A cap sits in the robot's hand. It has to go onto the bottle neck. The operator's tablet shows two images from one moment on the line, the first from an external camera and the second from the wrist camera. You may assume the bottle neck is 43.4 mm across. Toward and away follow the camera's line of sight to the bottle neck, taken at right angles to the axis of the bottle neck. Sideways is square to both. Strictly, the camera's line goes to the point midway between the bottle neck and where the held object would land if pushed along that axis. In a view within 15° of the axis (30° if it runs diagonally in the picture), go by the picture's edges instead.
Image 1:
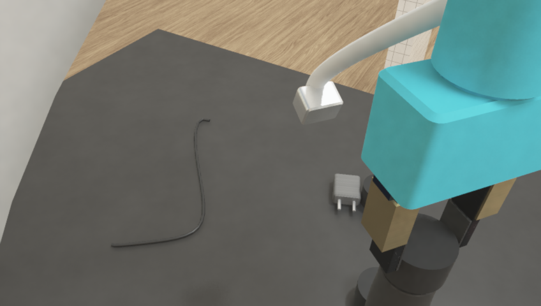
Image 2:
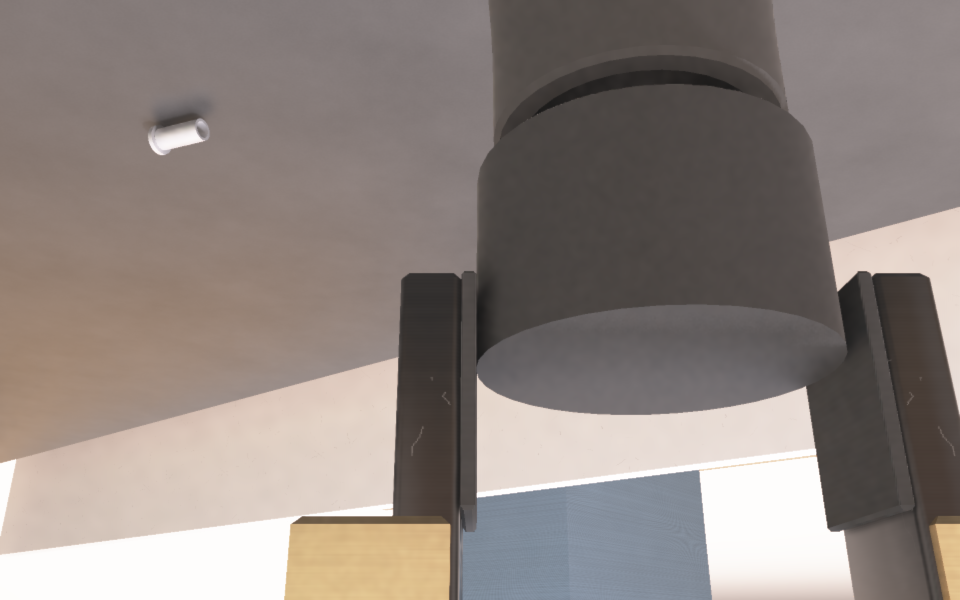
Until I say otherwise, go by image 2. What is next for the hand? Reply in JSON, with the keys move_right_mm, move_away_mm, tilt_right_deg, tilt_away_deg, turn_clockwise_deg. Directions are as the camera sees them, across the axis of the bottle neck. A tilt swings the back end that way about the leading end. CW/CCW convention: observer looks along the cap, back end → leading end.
{"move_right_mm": 0.0, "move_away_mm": 0.0, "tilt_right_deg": 0, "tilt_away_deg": 0, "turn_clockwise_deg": 0}
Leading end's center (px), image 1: [412, 264]
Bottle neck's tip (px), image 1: [410, 269]
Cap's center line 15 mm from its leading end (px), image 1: [417, 252]
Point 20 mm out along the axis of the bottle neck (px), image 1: [416, 253]
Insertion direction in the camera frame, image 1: [-0.02, 0.75, 0.66]
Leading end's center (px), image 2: [640, 182]
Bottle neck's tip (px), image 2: [637, 143]
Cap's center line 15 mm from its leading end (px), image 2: [647, 275]
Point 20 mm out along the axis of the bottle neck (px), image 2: [647, 264]
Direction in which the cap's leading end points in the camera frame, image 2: [0.01, -0.93, 0.38]
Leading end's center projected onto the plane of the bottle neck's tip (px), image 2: [637, 143]
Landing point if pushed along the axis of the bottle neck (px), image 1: [410, 269]
